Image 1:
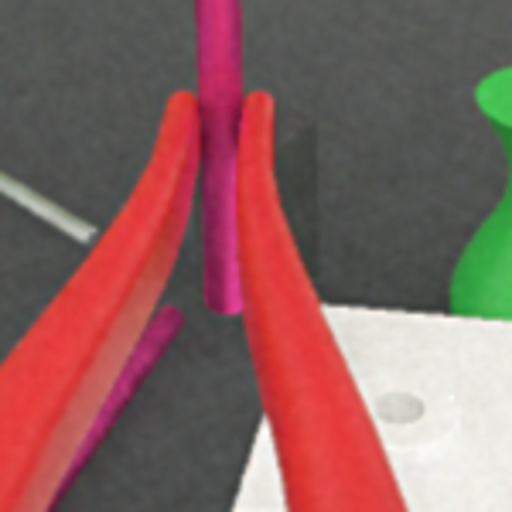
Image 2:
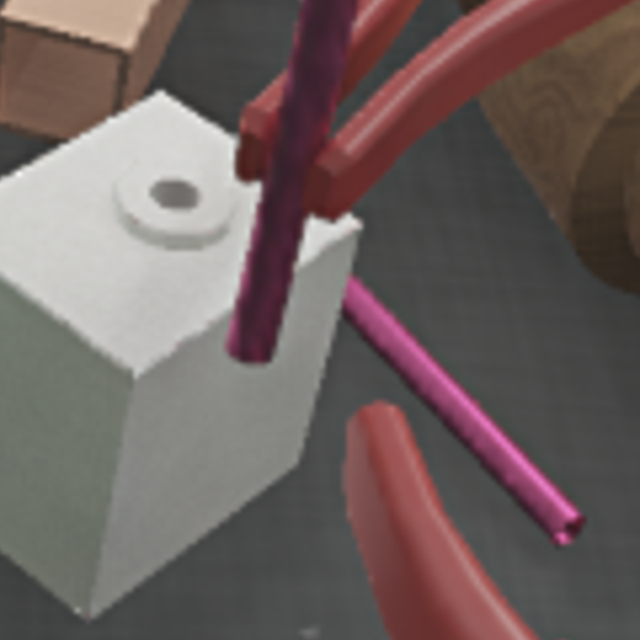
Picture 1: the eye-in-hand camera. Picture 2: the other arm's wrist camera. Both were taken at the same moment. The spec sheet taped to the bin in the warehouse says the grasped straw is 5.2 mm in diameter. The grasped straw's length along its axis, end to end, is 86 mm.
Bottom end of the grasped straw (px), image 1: [226, 301]
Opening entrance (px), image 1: [398, 407]
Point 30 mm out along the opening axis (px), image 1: [404, 163]
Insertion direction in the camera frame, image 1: [0.01, 0.93, 0.37]
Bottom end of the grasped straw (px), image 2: [249, 349]
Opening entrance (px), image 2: [175, 194]
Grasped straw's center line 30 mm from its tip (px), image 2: [305, 112]
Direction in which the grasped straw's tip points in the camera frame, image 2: [-0.11, 0.74, 0.67]
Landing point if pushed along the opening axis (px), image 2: [246, 363]
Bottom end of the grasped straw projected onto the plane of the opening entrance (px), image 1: [227, 316]

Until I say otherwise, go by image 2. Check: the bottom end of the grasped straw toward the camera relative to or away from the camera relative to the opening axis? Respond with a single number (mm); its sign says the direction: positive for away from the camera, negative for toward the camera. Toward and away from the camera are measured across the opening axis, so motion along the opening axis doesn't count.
-25

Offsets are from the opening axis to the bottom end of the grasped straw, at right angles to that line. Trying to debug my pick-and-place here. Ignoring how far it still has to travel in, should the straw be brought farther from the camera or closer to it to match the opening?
Farther

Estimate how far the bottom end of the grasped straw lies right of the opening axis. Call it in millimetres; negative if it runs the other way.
+11

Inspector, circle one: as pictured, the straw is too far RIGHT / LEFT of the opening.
Right

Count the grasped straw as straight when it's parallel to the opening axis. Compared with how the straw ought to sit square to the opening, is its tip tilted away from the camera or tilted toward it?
Toward it

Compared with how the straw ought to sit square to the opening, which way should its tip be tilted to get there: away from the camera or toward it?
Away from the camera

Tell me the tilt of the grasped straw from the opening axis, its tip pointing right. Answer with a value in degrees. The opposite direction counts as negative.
0

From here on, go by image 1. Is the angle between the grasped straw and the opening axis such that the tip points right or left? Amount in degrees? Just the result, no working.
0 deg
